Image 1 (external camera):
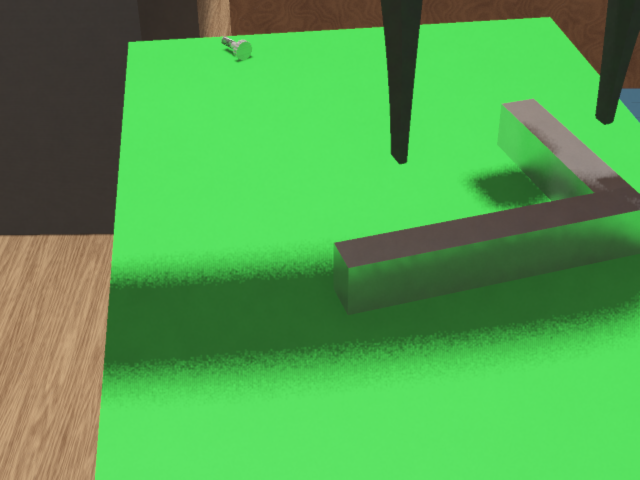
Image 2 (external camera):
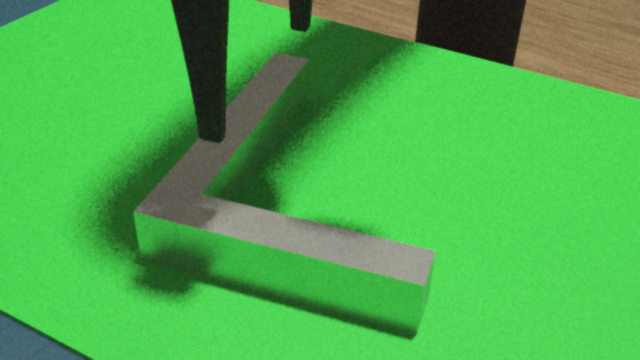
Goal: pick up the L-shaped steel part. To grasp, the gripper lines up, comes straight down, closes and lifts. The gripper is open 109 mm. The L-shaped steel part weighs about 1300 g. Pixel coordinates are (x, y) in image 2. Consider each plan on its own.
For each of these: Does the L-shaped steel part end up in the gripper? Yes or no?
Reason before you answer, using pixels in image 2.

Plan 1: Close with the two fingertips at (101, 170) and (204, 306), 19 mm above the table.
Way in: clear.
The fingers overlap it by 9 mm from their tips.
They meet a corner or a slope.
That's too steep for friction to hold.
Answer: No

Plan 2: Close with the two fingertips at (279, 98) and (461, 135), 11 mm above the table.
Way in: a finger hits the L-shaped steel part at (270, 75).
Answer: No
